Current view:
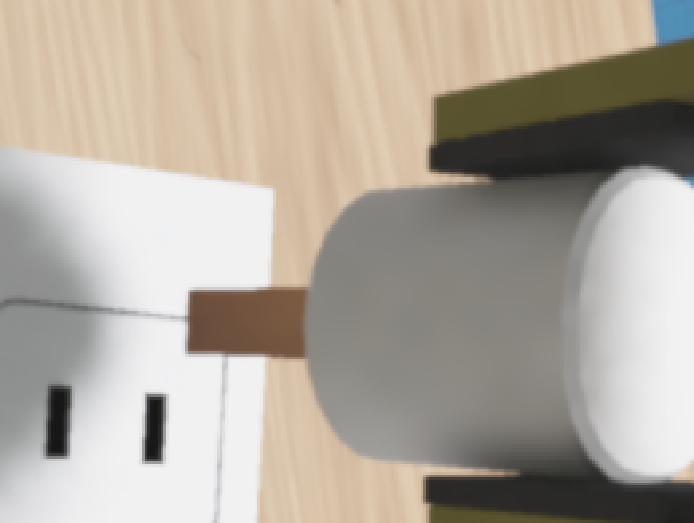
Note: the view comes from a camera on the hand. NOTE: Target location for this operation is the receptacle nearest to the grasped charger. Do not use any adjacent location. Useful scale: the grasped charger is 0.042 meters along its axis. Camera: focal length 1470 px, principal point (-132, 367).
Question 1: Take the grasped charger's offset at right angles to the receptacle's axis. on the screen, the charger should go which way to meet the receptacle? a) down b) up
a
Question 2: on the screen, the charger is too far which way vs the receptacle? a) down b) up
b
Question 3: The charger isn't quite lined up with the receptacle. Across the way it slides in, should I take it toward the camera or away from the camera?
toward
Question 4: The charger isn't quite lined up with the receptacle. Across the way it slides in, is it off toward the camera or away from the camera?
away
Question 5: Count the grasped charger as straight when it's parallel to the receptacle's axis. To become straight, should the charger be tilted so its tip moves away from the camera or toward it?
It should be tilted so its tip moves away from the camera.
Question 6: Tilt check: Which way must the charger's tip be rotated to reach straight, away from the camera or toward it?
The tip must be rotated 11° away from the camera.
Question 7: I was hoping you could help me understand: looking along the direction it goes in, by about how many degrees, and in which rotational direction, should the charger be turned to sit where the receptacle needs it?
3° clockwise
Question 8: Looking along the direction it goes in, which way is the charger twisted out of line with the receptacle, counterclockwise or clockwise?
It's twisted 3° counterclockwise out of line.
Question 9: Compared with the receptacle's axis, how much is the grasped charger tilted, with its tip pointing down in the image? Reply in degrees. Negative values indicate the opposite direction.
-2
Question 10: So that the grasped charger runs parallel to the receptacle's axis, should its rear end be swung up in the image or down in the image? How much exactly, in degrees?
2 degrees up
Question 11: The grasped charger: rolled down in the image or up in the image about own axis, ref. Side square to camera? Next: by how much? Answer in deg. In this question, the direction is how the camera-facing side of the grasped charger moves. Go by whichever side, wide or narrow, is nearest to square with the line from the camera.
2 degrees up
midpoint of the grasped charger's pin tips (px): (232, 325)
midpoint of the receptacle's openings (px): (107, 425)
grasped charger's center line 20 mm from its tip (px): (410, 325)
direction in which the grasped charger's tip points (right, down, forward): [-0.58, -0.03, 0.81]
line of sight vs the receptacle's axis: 34 degrees
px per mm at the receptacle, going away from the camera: 7.6
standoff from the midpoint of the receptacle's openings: 19.0 mm
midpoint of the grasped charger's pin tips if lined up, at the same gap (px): (217, 430)
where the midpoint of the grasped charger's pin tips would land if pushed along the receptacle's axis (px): (120, 331)
